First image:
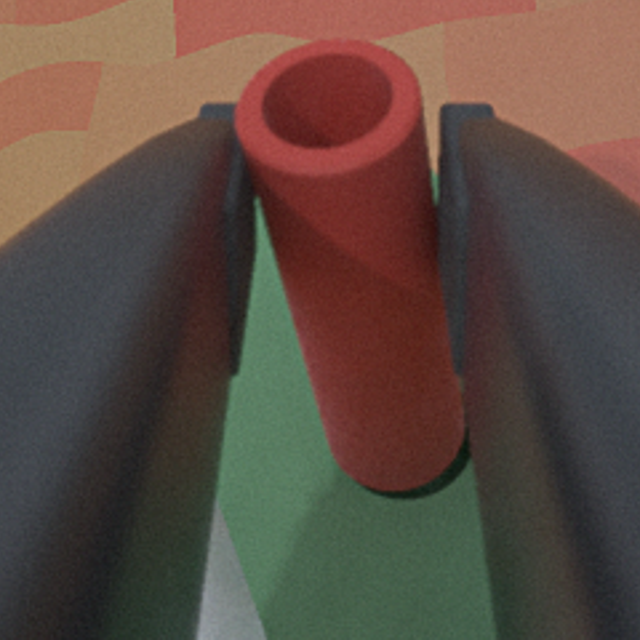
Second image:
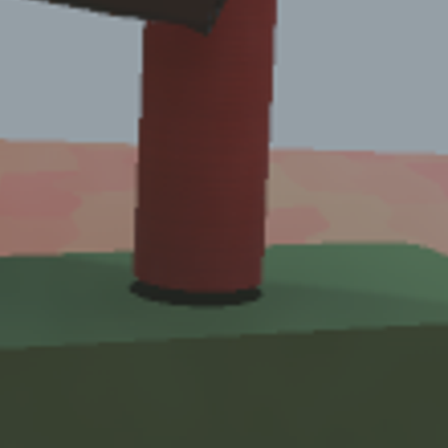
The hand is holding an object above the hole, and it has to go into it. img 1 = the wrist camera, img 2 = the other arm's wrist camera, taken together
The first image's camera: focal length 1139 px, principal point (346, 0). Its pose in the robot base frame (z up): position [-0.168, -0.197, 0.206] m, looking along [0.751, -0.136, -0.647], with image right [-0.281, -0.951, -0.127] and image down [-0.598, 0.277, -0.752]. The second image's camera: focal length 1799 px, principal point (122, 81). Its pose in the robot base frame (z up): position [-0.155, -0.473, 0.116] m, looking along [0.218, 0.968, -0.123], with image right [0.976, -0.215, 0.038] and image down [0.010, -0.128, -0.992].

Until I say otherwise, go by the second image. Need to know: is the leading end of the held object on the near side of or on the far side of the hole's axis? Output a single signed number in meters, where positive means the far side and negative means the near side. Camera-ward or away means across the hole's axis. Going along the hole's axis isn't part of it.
0.0013

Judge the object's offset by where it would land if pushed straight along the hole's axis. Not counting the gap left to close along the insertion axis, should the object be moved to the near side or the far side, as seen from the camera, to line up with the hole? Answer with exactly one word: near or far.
near
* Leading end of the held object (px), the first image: (394, 422)
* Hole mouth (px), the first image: (405, 430)
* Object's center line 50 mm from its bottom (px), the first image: (348, 201)
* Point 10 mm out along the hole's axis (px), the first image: (398, 394)
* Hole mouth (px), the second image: (195, 290)
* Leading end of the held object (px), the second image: (197, 276)
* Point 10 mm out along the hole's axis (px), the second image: (198, 226)
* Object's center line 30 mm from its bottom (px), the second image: (206, 84)
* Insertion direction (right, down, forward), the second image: [-0.04, 0.99, 0.12]
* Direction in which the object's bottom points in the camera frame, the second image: [-0.04, 0.99, 0.11]
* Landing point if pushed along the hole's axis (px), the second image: (196, 288)
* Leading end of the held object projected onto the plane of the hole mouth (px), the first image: (396, 429)

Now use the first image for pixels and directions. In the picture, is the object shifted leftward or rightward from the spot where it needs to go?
It's shifted leftward.
